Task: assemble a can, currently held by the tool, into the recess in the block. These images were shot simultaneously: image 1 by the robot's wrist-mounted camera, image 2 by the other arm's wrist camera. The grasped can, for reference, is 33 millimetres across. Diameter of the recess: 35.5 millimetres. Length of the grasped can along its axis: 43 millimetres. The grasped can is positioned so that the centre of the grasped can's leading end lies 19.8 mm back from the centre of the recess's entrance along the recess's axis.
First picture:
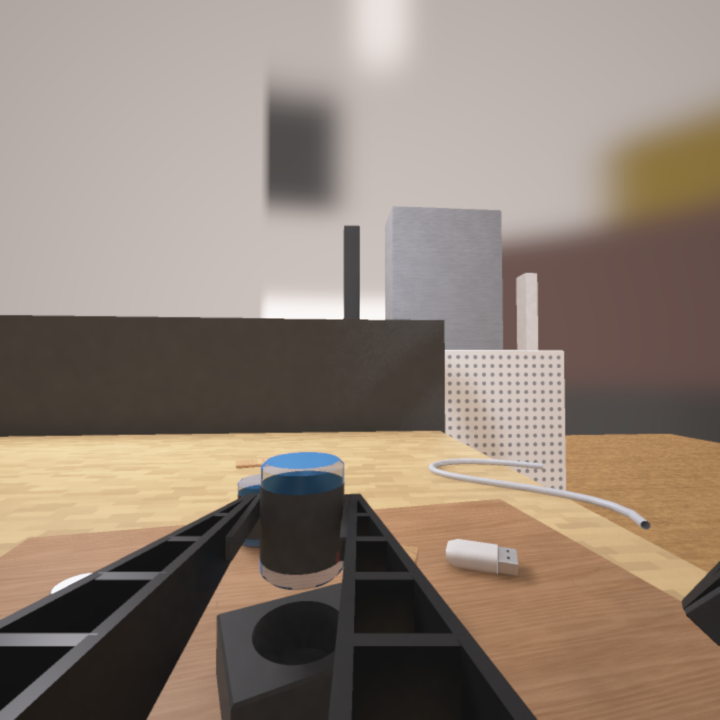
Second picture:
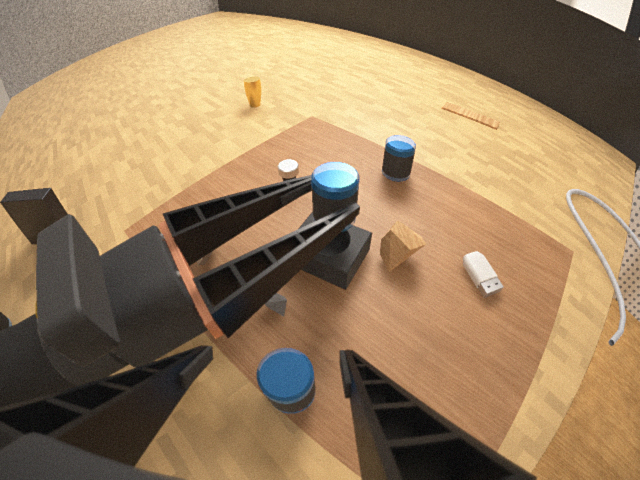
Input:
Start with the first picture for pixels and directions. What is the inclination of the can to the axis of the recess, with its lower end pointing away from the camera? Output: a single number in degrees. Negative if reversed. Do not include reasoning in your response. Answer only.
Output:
0

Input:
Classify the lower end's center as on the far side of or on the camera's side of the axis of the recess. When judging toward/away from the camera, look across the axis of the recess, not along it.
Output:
Far side

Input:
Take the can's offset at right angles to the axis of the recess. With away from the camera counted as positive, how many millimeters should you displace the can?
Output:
-5.0 mm
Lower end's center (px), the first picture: (302, 569)
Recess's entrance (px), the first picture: (300, 629)
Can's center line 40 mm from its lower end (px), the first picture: (303, 467)
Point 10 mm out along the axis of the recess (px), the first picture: (300, 602)
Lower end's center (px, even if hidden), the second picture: (334, 218)
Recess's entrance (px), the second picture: (328, 238)
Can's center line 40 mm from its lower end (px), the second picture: (335, 177)
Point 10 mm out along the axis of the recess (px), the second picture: (328, 229)
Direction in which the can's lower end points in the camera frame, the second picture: [0.01, 0.65, 0.76]
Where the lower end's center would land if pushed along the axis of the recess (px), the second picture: (333, 235)
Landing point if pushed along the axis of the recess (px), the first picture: (302, 620)
